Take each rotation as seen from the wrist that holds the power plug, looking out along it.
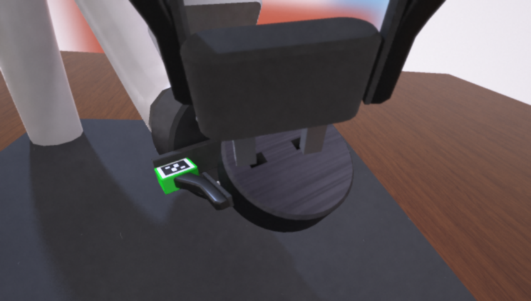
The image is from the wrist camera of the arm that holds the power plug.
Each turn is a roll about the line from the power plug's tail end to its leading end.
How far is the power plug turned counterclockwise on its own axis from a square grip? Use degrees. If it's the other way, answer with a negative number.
13
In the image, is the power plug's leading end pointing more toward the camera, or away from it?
away
